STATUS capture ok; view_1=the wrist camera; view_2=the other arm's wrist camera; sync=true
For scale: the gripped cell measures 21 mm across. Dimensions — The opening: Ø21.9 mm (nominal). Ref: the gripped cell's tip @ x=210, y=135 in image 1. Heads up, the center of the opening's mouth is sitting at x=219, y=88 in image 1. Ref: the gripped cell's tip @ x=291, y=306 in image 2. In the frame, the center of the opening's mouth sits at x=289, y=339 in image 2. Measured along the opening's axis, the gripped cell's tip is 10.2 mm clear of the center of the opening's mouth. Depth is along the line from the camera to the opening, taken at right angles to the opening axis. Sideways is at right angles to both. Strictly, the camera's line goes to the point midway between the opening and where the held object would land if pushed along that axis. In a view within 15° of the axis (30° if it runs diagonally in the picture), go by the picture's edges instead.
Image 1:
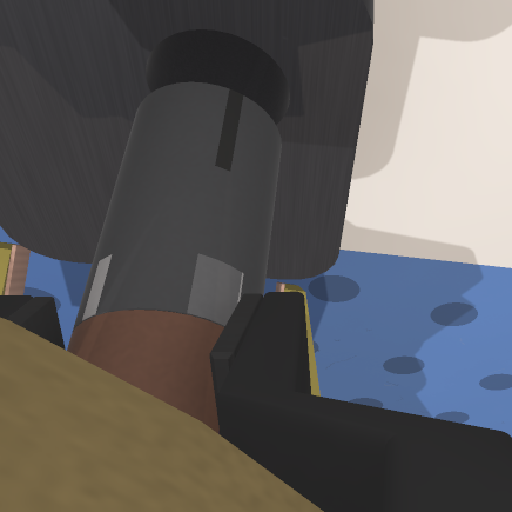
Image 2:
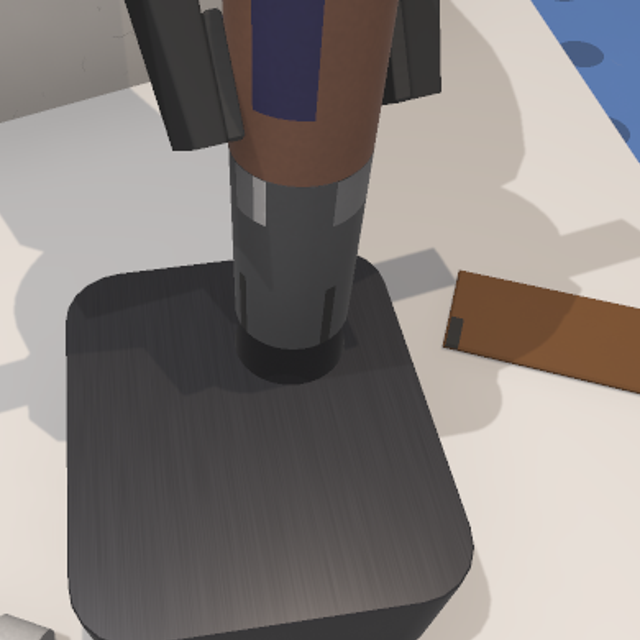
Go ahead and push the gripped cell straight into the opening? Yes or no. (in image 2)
Yes. It's lined up and straight, so push it straight in.
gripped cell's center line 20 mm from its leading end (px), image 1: x=188, y=243
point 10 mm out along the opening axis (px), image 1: x=210, y=134
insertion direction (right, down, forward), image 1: [-0.03, -0.84, 0.54]
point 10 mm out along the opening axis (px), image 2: x=291, y=306
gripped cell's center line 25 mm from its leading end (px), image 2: x=297, y=201
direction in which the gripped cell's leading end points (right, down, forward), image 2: [0.03, 0.55, 0.83]
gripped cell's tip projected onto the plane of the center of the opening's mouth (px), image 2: x=289, y=339
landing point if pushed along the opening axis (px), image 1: x=219, y=88
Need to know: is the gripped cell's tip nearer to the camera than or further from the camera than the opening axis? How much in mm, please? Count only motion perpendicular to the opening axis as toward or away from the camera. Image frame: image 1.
0.0 mm
